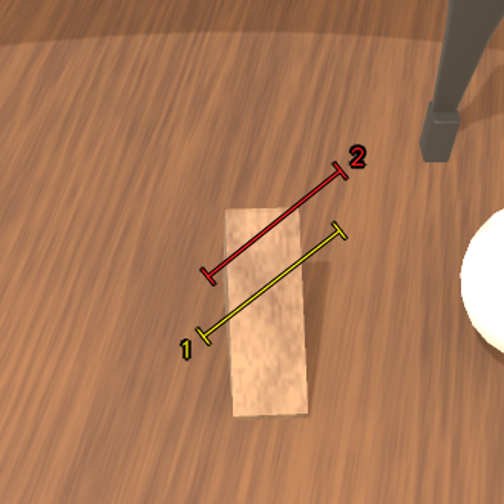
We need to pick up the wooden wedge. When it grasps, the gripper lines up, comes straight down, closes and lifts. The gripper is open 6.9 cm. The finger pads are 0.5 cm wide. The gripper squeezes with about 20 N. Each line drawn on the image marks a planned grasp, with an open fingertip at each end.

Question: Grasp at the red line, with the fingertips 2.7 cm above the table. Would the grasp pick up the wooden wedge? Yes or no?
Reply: No
